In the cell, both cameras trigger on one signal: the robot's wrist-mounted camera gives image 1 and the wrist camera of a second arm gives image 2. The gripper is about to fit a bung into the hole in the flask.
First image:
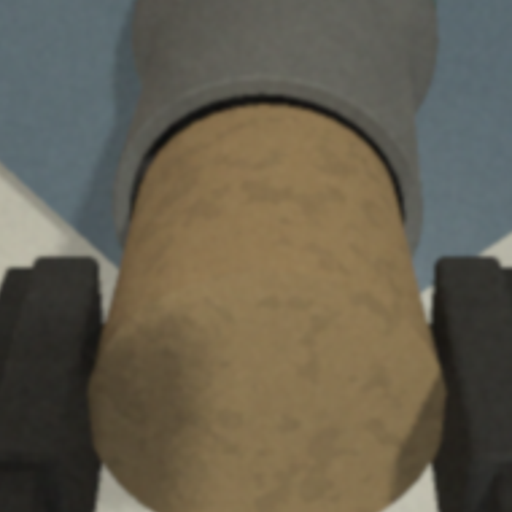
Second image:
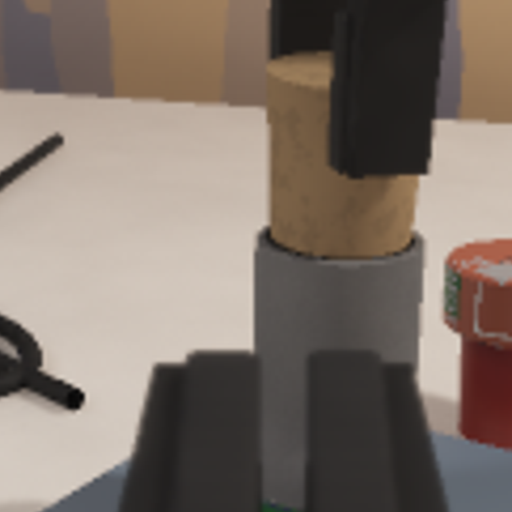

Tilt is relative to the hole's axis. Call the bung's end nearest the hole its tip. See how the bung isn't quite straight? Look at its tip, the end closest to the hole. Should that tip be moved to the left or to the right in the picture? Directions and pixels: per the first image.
Right
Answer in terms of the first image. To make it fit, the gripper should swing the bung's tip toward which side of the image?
Right
